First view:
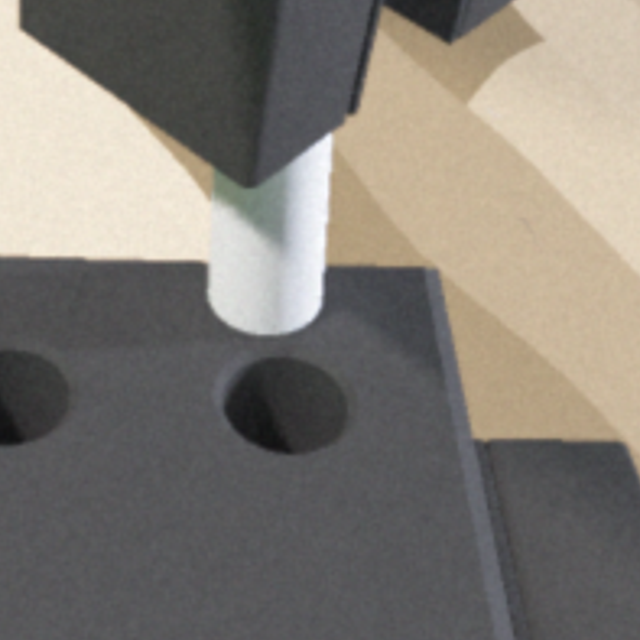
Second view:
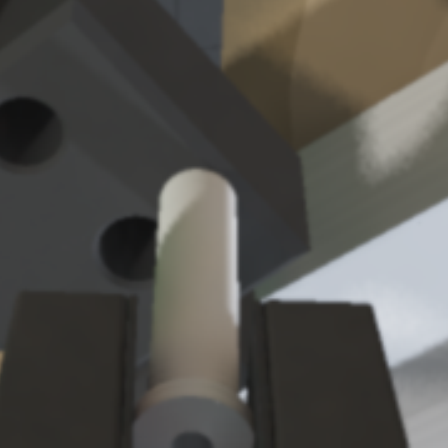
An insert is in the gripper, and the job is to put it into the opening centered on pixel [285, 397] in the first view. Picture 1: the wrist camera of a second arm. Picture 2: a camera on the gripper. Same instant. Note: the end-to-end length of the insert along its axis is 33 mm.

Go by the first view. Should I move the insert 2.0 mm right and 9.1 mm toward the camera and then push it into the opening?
Yes. It's already straight, so go ahead.
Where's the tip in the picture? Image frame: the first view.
(264, 293)
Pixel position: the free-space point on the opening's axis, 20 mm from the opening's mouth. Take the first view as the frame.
(305, 153)
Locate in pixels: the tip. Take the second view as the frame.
(198, 202)
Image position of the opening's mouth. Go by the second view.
(136, 252)
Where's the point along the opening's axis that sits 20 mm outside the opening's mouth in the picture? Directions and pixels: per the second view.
(125, 394)
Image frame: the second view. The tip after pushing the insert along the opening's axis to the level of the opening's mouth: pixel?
(198, 200)
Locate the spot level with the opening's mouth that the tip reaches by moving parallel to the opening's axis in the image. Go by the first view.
(264, 296)
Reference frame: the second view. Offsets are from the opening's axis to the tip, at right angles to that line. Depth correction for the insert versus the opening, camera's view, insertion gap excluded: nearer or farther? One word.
farther
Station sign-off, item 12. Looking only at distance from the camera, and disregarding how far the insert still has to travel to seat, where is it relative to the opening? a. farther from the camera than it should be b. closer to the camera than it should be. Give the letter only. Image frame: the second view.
b
